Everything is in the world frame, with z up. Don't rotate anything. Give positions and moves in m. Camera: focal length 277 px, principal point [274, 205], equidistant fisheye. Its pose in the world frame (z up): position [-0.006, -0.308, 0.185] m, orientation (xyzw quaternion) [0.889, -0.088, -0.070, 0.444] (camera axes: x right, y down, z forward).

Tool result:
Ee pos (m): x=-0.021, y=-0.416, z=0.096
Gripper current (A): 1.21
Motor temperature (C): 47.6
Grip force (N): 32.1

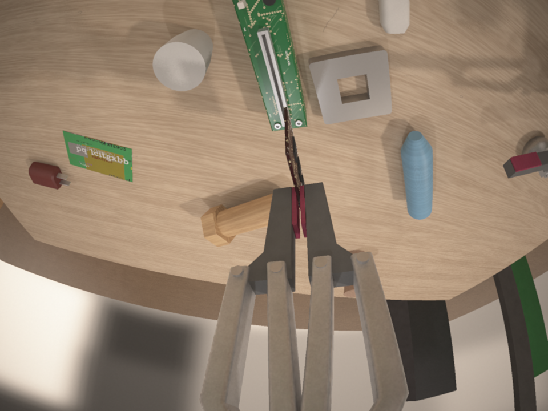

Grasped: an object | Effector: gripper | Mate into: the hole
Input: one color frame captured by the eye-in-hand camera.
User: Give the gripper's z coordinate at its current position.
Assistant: 0.096 m
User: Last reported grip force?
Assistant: 32.1 N
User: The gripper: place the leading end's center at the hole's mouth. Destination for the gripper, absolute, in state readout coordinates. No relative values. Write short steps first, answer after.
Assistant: Now at x=-0.021, y=-0.416, z=0.096
Move by x=-0.008, y=0.028, z=-0.037
x: -0.021 - 0.008 = -0.029
y: -0.416 + 0.028 = -0.388
z: 0.096 - 0.037 = 0.059
Final answer: x=-0.029, y=-0.388, z=0.059
